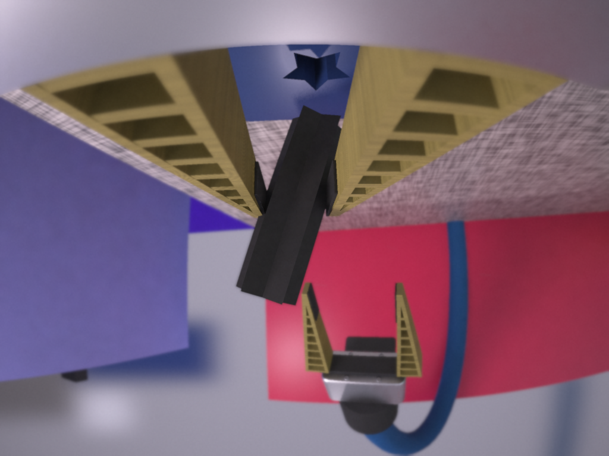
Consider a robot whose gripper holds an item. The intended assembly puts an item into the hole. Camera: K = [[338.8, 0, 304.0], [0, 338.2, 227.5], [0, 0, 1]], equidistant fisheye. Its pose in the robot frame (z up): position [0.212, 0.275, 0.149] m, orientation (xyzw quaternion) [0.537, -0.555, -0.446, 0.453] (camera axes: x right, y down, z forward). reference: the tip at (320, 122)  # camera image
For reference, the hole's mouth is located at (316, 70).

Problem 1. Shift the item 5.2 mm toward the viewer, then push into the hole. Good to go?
No. Swing the item's back end 19° to the right, pivoting on its tip. Then make that move, and guide it straight in.
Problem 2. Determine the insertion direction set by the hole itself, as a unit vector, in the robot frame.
[0.00, 0.00, -1.00]
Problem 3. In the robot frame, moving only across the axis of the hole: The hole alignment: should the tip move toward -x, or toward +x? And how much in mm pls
+x, 5.2 mm
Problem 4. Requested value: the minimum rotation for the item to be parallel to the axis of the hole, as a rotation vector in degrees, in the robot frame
[18, 2, 0]
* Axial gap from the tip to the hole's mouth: 26.7 mm
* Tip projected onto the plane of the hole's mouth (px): (318, 76)
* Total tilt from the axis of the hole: 19°
